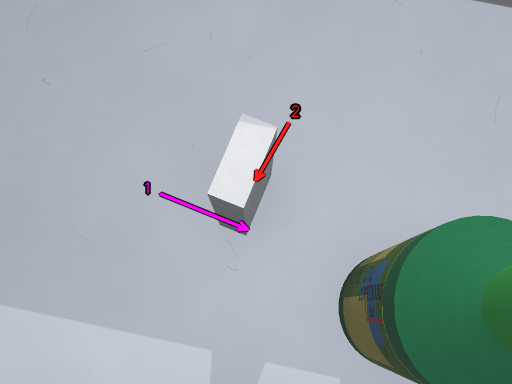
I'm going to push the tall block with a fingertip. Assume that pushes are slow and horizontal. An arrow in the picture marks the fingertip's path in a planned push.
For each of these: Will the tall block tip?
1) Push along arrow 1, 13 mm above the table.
No.
